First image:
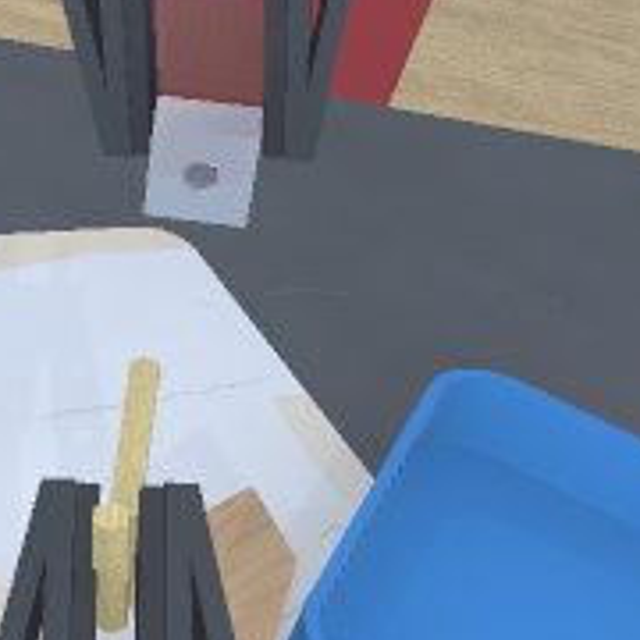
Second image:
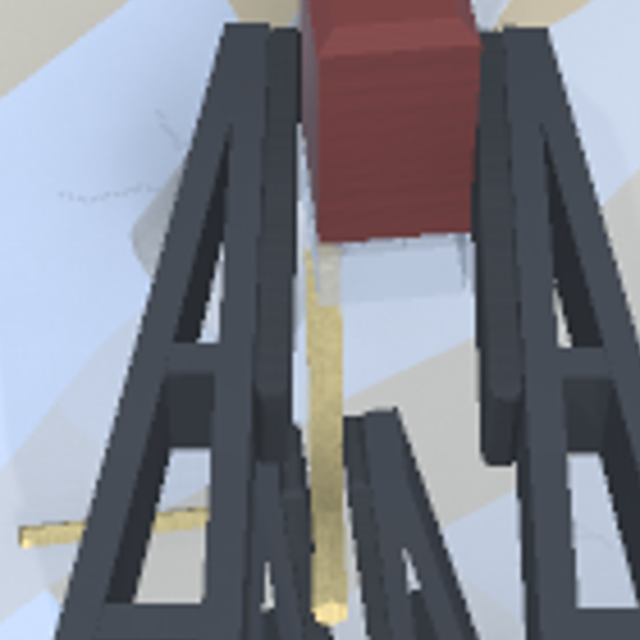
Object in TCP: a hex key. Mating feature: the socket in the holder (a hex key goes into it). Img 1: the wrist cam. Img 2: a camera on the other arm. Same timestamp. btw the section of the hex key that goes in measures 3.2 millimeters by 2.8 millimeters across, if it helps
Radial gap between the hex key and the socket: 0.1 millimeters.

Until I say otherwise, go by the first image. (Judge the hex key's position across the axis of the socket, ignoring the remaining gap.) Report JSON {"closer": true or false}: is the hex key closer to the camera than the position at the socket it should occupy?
{"closer": false}

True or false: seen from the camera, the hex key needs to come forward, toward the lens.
True

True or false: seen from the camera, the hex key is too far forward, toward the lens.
False

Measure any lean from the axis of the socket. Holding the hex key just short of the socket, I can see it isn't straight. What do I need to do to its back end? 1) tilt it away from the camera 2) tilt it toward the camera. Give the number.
1

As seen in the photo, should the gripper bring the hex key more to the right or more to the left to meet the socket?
It should bring it more to the right.
